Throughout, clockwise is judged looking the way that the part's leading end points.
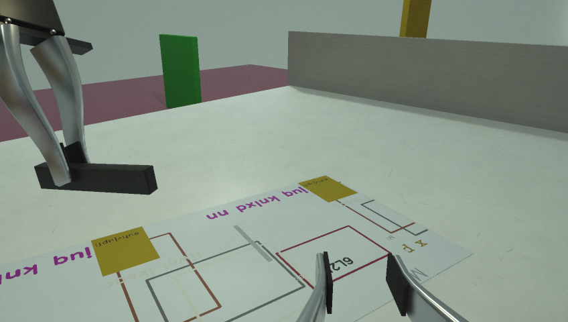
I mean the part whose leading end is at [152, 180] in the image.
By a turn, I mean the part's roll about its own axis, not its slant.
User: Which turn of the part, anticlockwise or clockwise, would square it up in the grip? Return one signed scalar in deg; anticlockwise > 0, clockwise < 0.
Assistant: 14

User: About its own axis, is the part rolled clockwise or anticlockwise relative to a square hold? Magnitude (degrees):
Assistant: clockwise, 14 deg
